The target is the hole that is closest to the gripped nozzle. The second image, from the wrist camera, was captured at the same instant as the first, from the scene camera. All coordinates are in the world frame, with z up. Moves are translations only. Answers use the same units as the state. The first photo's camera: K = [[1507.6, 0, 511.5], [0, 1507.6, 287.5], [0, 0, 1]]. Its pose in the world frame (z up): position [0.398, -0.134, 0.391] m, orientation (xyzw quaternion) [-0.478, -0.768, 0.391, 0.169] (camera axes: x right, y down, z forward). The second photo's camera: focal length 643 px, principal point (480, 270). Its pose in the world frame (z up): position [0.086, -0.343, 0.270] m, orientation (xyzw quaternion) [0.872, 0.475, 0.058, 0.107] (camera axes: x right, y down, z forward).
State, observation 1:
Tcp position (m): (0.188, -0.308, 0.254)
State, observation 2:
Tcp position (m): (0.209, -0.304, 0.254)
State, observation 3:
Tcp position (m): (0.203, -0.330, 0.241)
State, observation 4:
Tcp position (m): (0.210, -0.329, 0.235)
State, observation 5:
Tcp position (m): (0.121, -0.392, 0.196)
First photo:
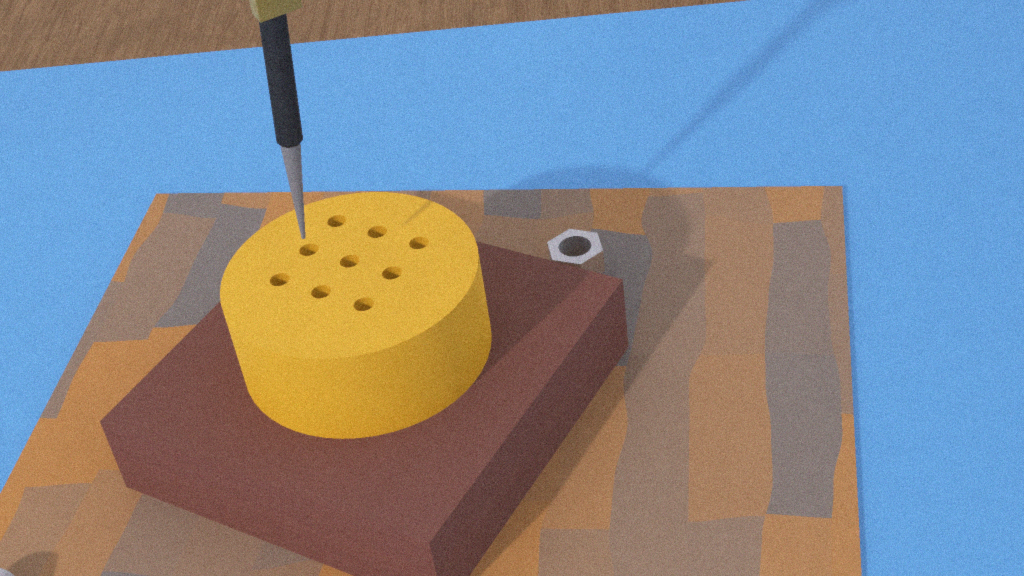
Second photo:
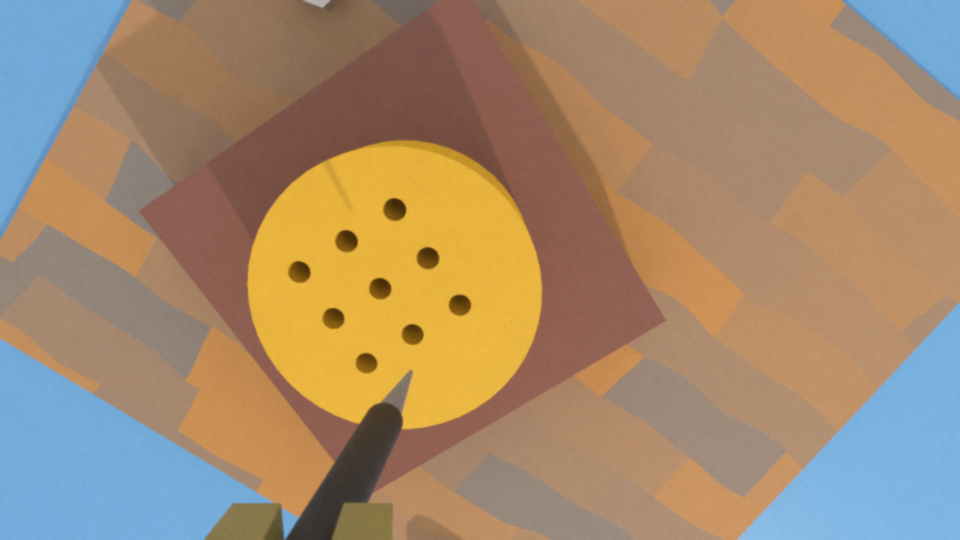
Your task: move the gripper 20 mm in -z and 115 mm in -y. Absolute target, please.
(0.121, -0.507, 0.176)

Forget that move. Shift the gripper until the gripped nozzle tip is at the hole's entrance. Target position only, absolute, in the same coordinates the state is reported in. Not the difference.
(0.119, -0.393, 0.173)

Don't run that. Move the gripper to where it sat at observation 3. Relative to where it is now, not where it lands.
(0.082, 0.062, 0.045)
